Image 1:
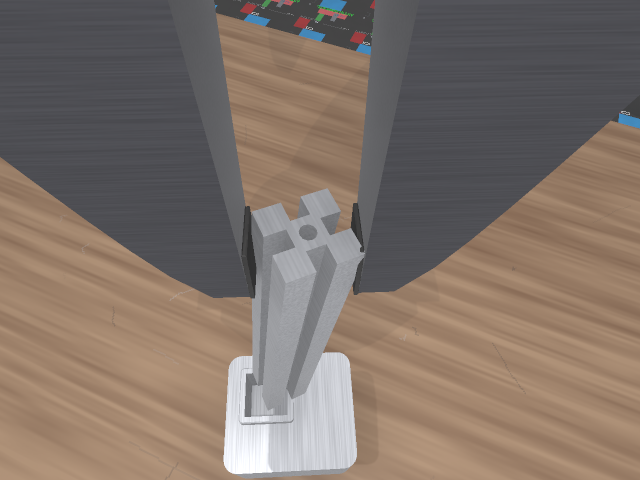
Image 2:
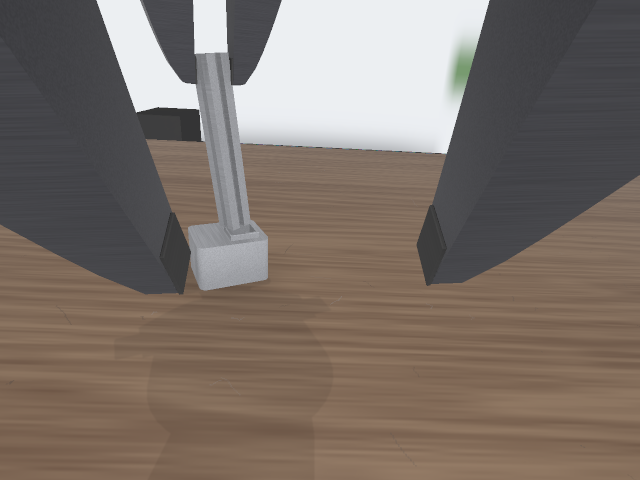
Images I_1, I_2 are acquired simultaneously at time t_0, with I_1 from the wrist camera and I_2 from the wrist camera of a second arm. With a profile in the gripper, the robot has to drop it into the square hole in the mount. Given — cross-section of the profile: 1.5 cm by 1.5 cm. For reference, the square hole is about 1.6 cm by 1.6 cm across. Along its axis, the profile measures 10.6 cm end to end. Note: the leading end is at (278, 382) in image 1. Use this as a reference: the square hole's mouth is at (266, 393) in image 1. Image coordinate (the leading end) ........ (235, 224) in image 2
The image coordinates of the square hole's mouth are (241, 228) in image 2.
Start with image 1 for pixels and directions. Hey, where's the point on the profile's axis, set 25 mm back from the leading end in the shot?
(282, 364)

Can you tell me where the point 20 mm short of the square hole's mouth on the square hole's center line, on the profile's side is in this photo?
(261, 381)

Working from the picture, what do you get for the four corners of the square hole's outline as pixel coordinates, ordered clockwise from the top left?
(246, 373), (287, 371), (287, 415), (244, 417)

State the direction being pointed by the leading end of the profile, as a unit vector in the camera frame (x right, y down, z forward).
[-0.13, 0.52, 0.85]

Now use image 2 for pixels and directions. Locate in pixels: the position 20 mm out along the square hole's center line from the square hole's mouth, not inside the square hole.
(240, 201)

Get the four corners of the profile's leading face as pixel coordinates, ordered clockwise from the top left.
(219, 225), (237, 218), (250, 223), (233, 230)

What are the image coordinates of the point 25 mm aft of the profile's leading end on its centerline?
(229, 189)

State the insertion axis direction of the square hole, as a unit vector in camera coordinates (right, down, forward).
[-0.05, 0.92, 0.40]

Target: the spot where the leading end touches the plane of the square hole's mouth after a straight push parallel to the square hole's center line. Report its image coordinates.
(235, 230)

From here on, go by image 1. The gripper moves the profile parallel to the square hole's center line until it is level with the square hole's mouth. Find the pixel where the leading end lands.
(279, 385)

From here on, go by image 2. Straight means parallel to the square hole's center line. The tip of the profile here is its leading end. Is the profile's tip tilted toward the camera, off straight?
No.

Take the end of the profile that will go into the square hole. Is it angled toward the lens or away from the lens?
Away from the lens

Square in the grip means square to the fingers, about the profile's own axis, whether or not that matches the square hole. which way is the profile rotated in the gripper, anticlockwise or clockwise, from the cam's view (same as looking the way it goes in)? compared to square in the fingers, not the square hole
anticlockwise

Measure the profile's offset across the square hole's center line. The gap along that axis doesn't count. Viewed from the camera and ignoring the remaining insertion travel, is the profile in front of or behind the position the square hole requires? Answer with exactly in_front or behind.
in_front

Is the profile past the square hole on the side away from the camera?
No

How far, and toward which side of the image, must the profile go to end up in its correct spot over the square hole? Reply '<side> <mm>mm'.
right 4.2mm

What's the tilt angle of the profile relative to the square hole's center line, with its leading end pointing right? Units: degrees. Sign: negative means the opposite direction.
+6.0

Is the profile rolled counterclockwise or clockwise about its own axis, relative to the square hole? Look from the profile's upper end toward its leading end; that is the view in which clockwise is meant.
counterclockwise

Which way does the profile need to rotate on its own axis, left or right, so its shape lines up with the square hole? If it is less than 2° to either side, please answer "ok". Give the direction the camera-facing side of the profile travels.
left
